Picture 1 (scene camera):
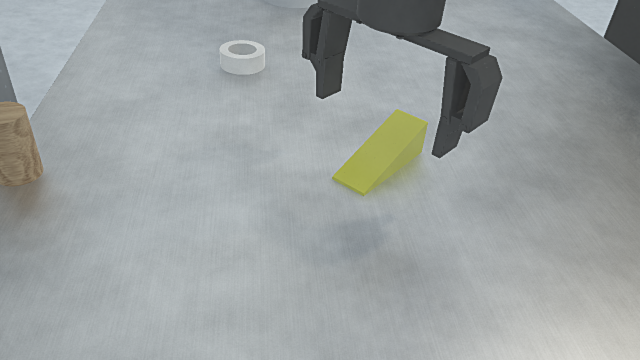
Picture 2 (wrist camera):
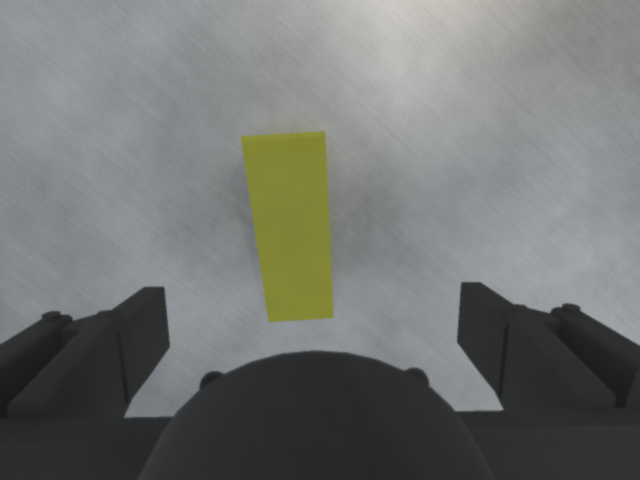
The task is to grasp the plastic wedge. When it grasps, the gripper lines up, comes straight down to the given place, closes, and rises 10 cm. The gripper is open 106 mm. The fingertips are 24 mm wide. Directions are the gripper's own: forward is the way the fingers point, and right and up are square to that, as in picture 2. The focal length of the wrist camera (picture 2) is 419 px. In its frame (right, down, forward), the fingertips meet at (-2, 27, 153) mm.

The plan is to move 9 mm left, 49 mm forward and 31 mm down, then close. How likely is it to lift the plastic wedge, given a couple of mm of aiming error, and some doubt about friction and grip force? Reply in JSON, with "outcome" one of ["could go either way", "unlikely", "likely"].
{"outcome": "unlikely"}

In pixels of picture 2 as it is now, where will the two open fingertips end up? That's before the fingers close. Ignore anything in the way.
(188, 337) and (403, 333)

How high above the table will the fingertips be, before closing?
8 mm

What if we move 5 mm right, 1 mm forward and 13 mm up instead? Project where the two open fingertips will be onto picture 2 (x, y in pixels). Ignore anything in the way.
(179, 282) and (474, 278)
